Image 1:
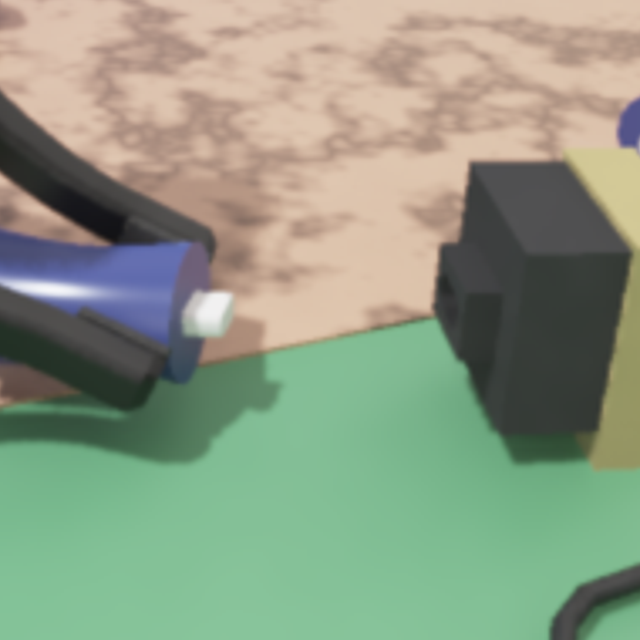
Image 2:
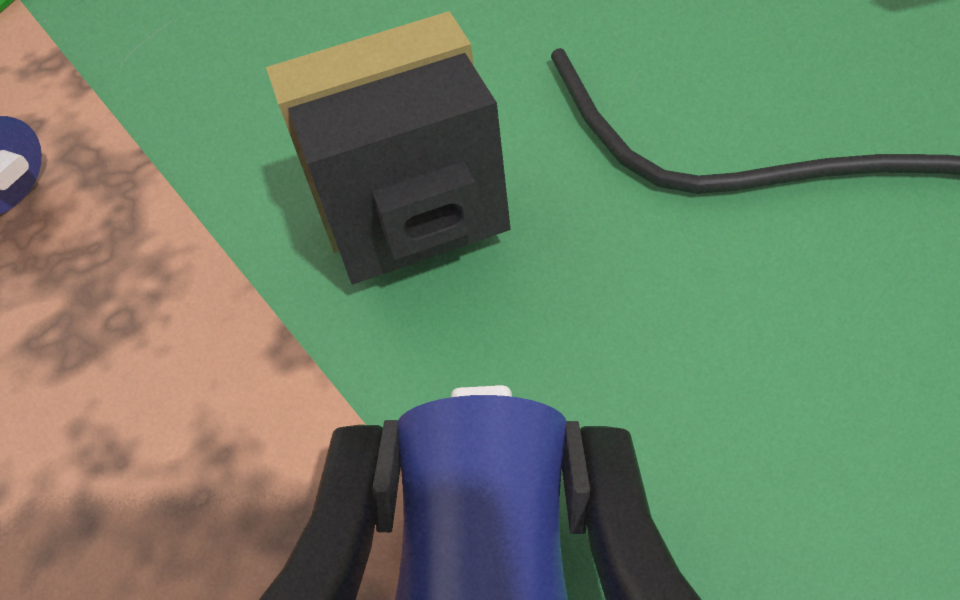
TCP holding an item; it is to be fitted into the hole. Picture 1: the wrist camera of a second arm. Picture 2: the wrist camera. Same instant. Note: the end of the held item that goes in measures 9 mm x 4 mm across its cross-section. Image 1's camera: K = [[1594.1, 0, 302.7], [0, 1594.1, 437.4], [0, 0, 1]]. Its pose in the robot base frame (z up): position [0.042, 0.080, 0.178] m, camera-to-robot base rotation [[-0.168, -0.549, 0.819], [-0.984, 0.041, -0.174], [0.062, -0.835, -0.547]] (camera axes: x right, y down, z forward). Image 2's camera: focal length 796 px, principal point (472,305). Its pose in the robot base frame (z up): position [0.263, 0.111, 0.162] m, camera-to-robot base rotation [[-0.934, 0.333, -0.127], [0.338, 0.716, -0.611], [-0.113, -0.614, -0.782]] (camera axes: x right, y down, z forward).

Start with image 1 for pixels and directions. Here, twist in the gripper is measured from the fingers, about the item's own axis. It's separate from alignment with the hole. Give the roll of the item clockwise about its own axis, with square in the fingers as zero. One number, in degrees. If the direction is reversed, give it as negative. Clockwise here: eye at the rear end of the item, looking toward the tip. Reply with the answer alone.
-7
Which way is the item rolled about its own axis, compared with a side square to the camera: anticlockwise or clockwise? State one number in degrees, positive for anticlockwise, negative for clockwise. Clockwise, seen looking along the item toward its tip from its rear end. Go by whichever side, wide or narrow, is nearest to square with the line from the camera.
-27
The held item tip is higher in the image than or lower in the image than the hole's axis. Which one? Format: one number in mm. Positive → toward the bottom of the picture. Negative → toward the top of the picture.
1.3
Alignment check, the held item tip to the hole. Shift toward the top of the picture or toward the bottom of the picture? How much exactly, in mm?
1.3 mm up
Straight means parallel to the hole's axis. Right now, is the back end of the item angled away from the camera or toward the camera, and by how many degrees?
Away from the camera, 21 degrees
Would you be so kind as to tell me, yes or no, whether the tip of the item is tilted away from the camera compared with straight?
No
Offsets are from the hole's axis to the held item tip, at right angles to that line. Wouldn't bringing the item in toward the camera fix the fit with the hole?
Yes
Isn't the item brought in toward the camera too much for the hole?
No
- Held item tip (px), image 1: (227,315)
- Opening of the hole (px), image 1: (448,301)
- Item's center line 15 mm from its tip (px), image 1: (131,308)
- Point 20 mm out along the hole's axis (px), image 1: (318,305)
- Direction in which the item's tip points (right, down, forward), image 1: [0.98, 0.09, -0.17]
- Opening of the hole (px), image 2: (433,222)
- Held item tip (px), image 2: (481,392)
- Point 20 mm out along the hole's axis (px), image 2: (473,305)
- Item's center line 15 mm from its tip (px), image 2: (481,489)
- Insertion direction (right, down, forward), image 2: [-0.34, -0.72, 0.61]
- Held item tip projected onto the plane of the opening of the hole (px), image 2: (415,243)
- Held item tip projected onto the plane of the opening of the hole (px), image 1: (439,310)
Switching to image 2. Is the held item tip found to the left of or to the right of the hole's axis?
Left
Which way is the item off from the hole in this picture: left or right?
left
